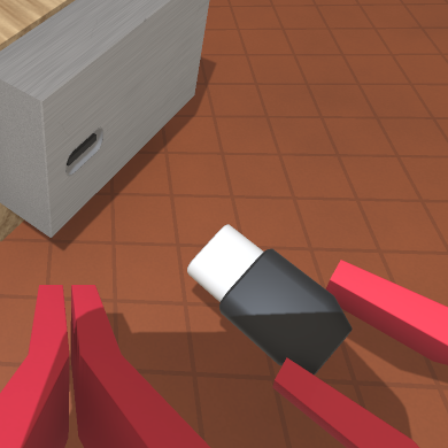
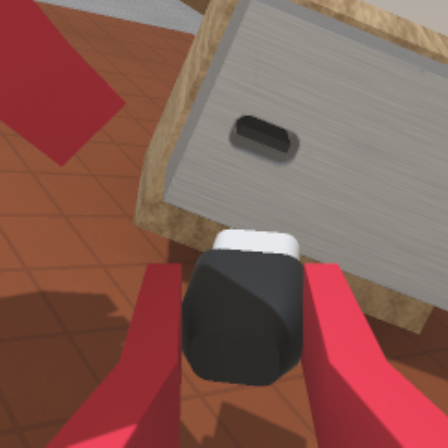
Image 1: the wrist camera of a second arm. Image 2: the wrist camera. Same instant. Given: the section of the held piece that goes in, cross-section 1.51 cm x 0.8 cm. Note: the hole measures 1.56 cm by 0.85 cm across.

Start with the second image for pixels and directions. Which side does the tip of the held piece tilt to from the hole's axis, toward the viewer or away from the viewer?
away
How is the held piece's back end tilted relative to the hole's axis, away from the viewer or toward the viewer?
toward
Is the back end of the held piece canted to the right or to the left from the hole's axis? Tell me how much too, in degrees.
9° left
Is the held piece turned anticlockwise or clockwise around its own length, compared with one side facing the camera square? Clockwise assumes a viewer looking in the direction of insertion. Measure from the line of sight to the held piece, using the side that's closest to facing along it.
anticlockwise
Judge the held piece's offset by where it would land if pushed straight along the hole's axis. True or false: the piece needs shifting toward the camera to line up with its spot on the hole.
True
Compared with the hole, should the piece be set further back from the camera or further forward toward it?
Further forward
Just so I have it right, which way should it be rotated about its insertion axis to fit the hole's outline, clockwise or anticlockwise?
Clockwise
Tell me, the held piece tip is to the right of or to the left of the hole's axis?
left
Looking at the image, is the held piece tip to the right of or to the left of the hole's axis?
left
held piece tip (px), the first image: (208, 249)
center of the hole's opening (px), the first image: (85, 151)
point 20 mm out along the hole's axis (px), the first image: (148, 187)
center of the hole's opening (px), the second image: (264, 140)
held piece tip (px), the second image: (257, 251)
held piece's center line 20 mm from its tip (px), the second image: (244, 312)
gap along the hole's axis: 38.3 mm
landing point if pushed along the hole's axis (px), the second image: (244, 165)
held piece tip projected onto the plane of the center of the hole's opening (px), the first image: (81, 173)
